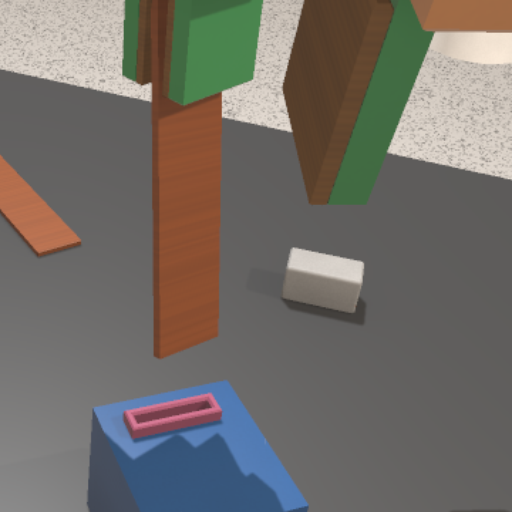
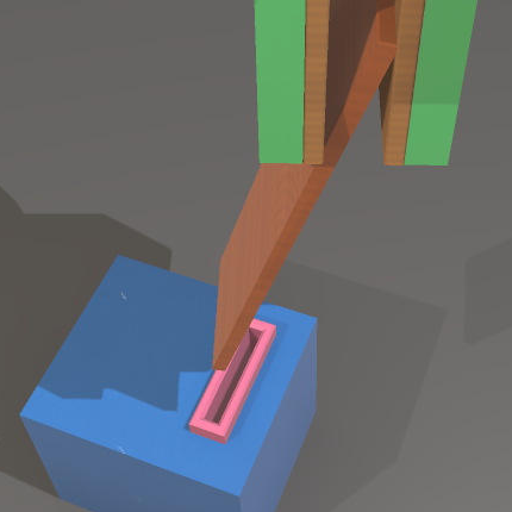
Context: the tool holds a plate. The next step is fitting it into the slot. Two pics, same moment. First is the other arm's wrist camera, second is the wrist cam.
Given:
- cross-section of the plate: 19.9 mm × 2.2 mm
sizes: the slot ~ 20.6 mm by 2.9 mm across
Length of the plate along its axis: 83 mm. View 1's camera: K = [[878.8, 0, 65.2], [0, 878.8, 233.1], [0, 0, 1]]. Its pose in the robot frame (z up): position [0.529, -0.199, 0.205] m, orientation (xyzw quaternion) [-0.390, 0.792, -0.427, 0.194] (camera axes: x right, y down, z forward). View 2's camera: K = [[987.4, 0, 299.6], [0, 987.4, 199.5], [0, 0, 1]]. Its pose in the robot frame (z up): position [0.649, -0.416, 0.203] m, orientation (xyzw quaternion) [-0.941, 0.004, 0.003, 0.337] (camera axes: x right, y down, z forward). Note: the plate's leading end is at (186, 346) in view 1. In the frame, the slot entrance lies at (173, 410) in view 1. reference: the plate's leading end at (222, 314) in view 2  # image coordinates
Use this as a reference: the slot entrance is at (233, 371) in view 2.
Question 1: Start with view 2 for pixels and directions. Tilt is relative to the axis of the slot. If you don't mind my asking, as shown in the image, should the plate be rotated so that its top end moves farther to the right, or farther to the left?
Its top end should move 14° farther to the left.
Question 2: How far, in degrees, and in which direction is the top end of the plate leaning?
14° to the right
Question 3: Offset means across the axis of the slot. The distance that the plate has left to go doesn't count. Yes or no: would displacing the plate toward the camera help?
No
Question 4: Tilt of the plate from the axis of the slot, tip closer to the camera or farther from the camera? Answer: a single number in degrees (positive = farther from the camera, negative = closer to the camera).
+10
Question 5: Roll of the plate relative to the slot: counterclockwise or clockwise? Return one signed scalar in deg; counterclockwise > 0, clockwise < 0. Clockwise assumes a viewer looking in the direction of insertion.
+20
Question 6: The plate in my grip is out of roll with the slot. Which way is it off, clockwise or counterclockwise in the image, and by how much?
Counterclockwise, by 20°.
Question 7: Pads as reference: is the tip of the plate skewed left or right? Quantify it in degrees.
14° left
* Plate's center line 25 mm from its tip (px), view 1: (187, 249)
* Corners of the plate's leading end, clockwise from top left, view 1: (153, 357), (211, 334), (218, 336), (160, 360)
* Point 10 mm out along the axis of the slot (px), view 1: (177, 381)
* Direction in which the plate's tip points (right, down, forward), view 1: [0.04, 0.95, 0.30]
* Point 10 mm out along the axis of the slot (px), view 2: (230, 343)
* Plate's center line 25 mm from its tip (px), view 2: (255, 244)
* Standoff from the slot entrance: 21 mm
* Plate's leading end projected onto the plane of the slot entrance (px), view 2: (230, 377)
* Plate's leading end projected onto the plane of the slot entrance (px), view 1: (178, 409)
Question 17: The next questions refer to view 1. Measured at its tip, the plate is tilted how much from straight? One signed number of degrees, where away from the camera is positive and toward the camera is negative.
-16°
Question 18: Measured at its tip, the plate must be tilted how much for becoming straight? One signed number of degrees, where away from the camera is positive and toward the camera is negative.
+16°
